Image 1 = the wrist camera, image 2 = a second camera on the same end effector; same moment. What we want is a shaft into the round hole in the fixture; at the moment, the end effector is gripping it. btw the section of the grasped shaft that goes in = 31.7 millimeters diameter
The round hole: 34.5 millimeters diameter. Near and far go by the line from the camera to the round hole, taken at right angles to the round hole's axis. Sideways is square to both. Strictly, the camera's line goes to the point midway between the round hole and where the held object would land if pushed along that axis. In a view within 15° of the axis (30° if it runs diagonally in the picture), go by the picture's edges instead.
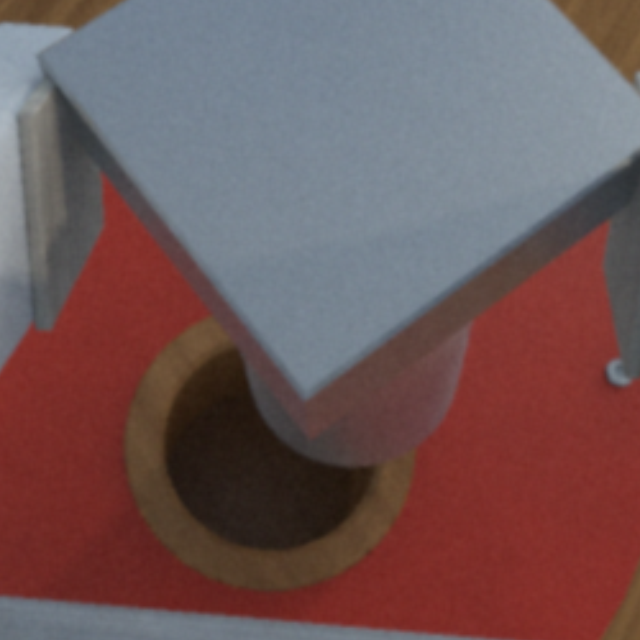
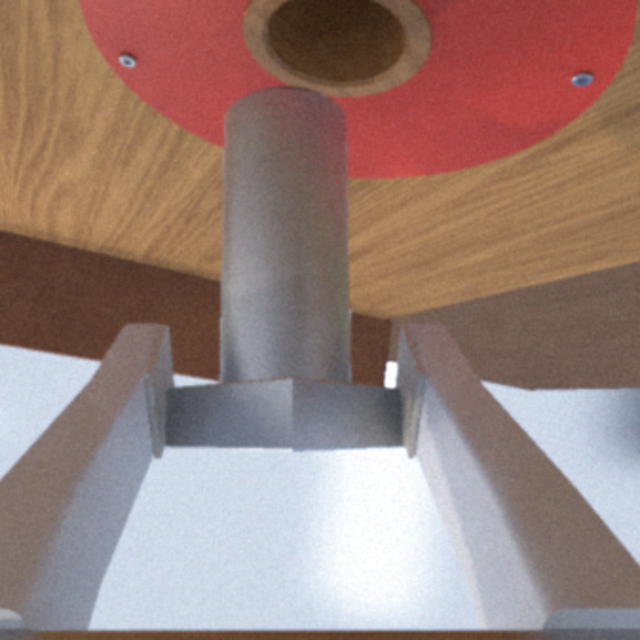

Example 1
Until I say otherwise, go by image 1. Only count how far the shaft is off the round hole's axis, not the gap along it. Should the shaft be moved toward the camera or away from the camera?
toward the camera
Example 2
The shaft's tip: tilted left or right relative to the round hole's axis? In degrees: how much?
right, 8°
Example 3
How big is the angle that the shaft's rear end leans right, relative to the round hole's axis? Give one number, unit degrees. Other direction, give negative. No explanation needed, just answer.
-8
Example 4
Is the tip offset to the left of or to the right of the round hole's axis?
right
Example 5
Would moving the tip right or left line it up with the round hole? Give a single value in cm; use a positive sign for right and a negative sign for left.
-0.76
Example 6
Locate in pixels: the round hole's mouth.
(272, 441)
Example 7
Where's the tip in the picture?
(353, 367)
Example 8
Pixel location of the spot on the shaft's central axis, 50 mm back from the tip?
(352, 239)
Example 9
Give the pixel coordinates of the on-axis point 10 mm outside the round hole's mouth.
(276, 426)
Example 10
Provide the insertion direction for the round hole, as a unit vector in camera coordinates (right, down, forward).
[-0.13, 0.34, 0.93]
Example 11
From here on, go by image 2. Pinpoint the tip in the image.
(285, 115)
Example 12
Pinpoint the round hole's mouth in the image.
(335, 44)
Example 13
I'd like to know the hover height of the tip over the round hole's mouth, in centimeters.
1.55 cm
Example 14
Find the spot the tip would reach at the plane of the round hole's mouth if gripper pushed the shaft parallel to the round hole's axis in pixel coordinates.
(293, 61)
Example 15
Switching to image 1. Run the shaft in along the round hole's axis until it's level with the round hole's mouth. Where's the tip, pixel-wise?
(341, 394)
